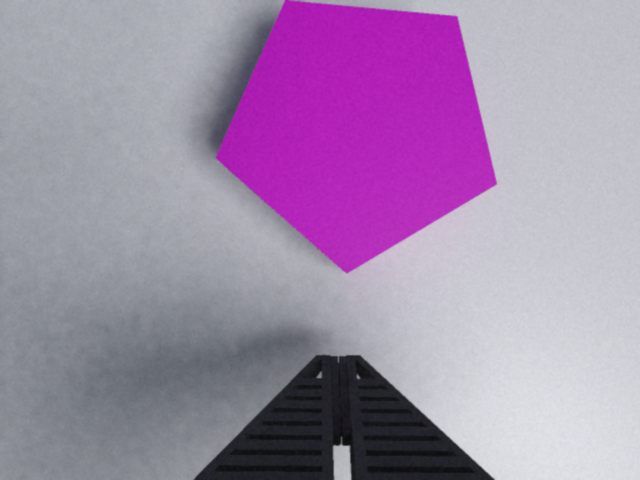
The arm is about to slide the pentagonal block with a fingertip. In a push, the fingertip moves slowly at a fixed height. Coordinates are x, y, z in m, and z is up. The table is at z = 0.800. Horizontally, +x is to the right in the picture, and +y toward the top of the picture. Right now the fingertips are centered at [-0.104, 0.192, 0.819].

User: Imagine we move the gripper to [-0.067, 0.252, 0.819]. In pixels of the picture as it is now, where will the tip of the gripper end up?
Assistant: [459, 161]

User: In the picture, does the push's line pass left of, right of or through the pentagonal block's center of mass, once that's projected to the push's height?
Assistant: Right of it

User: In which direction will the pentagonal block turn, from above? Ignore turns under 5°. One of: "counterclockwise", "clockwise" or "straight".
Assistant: counterclockwise
